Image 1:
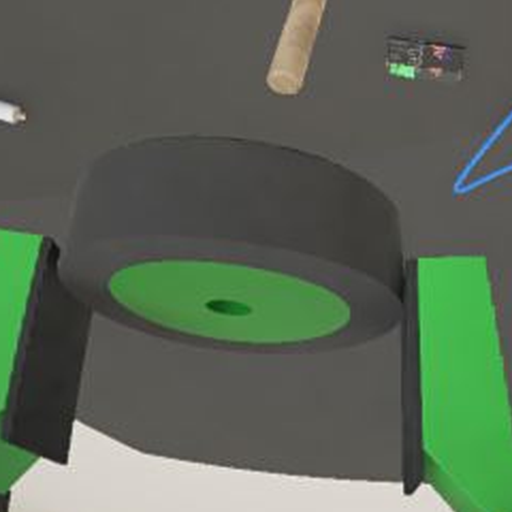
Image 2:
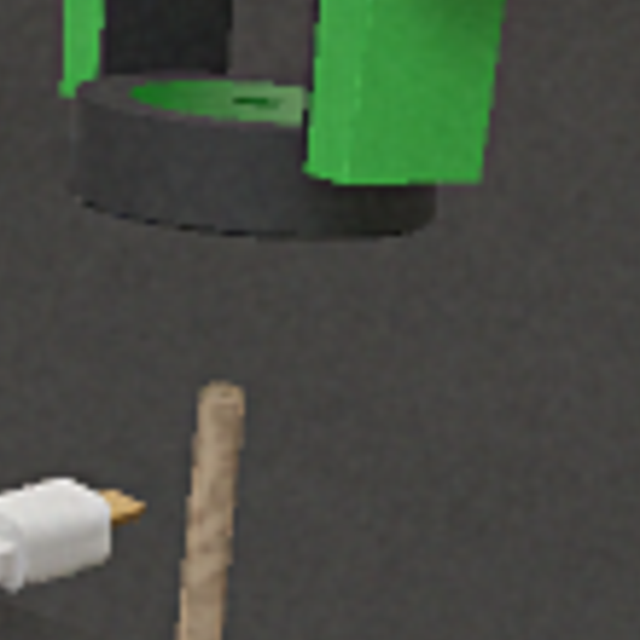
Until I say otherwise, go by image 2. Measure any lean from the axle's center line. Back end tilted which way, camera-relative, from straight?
Away from the camera.

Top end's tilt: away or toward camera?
away

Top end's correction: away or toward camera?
toward

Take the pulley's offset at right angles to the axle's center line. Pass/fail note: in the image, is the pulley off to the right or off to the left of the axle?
Off to the right

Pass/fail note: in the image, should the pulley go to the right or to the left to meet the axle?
To the left

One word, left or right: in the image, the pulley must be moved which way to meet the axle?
left
